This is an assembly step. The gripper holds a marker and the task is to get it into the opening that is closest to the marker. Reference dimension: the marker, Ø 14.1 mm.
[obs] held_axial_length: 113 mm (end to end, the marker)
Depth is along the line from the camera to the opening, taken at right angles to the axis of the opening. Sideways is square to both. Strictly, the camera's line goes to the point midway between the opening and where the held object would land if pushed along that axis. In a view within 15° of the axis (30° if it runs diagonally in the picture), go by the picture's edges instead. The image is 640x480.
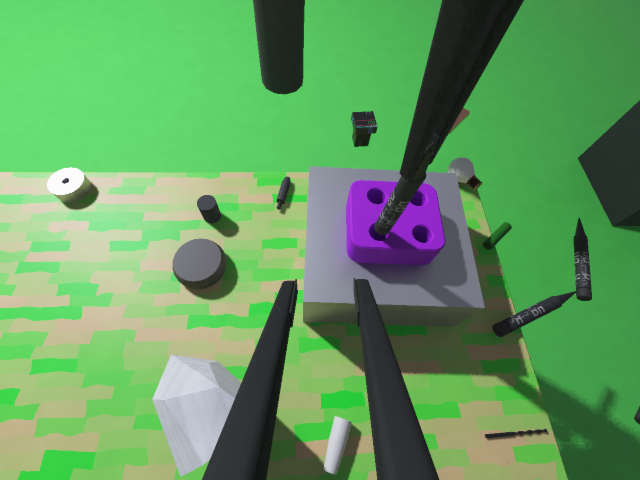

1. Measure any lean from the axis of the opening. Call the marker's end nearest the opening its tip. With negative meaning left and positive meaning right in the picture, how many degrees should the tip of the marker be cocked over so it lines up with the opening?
4°

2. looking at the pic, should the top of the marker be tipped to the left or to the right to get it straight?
left

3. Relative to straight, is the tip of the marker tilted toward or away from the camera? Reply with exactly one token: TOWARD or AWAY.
AWAY
